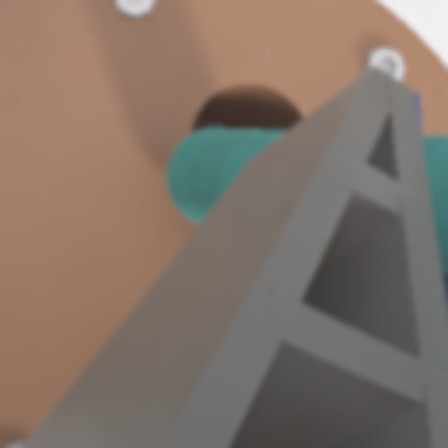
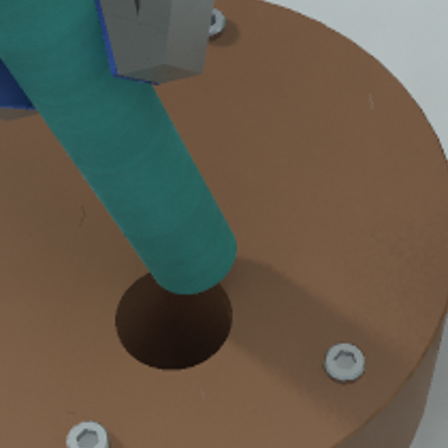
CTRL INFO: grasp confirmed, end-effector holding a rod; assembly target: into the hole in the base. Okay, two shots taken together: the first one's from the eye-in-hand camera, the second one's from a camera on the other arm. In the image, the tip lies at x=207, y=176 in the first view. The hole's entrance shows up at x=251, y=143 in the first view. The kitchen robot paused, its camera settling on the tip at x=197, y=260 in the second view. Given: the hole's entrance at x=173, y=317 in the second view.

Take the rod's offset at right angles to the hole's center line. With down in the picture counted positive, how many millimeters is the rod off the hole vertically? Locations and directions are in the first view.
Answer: 5 mm

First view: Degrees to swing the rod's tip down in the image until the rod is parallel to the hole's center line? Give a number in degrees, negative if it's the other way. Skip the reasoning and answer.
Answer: 6

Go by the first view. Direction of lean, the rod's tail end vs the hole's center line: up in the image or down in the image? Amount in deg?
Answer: 6 deg down

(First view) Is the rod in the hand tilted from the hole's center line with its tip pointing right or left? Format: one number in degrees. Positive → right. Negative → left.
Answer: -12

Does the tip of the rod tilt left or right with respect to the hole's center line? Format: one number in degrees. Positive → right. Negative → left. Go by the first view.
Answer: -12
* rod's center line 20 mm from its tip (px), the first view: x=289, y=187
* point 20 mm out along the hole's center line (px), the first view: x=301, y=125
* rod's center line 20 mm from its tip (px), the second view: x=144, y=175
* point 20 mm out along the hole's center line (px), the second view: x=158, y=235
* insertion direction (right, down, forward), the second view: [0.03, 0.44, 0.90]
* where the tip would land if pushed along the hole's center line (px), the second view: x=198, y=270
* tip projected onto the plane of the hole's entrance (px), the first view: x=202, y=177
